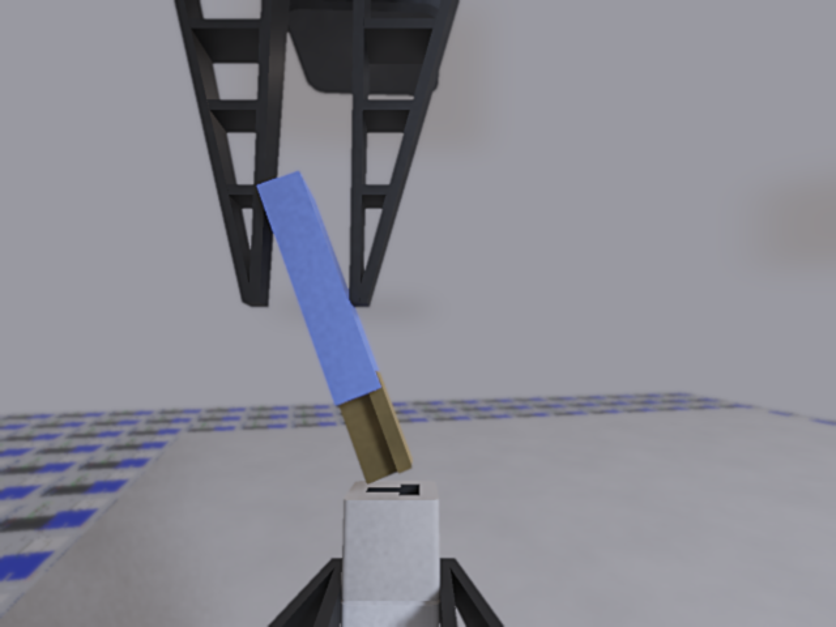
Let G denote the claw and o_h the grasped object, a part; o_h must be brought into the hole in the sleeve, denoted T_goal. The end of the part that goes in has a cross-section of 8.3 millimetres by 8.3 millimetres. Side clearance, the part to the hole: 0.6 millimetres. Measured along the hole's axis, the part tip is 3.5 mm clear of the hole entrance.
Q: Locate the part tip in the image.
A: [390, 473]
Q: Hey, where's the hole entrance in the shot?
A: [393, 489]
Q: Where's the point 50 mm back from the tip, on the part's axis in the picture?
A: [295, 214]
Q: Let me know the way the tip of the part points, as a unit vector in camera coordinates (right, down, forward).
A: [0.37, 0.92, -0.16]
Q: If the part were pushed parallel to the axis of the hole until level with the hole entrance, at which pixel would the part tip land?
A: [390, 495]
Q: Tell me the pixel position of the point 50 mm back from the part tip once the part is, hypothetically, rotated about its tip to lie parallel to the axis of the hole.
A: [393, 196]
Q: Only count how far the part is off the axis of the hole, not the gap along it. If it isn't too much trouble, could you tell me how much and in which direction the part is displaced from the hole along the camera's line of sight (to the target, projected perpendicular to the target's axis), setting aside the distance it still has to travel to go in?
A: 4.3 mm toward the camera
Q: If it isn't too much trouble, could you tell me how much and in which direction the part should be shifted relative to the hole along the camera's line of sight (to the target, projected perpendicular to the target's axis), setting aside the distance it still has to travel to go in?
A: 4.3 mm away from the camera
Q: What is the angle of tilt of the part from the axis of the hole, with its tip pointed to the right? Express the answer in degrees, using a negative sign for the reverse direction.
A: 21
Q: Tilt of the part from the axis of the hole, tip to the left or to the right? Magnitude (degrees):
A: right, 21°
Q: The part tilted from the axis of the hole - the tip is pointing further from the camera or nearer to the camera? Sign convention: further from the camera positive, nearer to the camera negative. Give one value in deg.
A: -2
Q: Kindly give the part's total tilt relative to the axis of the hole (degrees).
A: 21°
